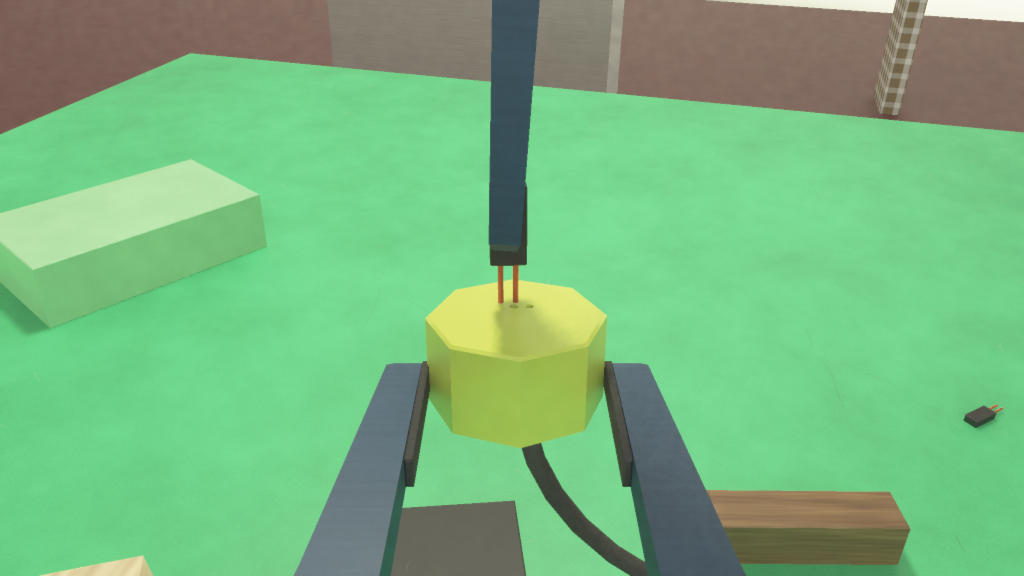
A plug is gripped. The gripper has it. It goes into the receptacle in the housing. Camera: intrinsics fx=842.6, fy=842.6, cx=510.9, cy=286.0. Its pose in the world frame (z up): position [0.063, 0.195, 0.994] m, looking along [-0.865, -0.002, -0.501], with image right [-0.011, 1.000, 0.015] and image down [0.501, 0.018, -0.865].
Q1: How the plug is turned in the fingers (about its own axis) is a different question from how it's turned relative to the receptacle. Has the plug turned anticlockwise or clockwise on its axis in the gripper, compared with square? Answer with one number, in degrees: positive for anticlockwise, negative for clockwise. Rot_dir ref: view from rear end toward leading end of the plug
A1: 5

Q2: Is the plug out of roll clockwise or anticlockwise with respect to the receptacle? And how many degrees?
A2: 1 degree anticlockwise

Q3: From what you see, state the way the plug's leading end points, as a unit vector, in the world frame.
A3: [0.10, 0.02, -0.99]

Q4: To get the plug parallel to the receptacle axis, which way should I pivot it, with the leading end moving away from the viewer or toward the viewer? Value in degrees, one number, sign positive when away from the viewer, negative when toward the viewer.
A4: 0

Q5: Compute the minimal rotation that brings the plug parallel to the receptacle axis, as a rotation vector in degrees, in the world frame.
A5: [0, 0, 0]

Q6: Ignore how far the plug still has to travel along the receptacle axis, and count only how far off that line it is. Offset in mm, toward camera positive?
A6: -1.0 mm

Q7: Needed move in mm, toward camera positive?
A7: 1.0 mm

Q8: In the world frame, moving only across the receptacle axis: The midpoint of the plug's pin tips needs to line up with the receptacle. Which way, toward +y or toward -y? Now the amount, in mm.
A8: 2.3 mm +y

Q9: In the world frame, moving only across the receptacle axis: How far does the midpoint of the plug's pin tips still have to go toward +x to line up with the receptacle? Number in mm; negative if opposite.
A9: 1.0

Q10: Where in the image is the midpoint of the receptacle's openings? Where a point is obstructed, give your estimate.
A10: (521, 306)

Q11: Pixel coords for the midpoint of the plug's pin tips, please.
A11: (508, 302)

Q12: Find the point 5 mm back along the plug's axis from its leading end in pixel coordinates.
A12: (508, 275)

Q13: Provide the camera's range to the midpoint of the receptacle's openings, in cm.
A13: 14.3 cm

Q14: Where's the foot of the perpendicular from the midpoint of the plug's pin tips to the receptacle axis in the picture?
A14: (521, 304)

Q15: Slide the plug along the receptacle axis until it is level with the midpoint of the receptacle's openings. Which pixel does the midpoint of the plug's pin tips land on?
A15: (508, 303)

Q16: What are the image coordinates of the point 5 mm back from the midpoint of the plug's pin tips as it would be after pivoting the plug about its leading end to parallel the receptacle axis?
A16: (508, 275)
